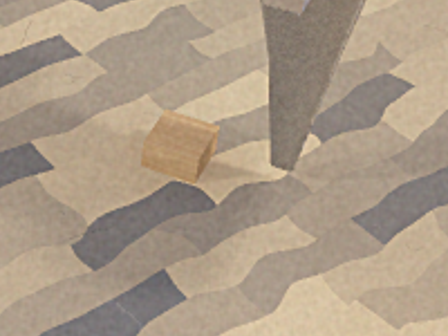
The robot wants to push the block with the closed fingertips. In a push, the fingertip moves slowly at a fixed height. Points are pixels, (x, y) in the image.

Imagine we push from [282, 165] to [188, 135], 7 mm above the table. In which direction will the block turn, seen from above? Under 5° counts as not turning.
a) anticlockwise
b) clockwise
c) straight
a
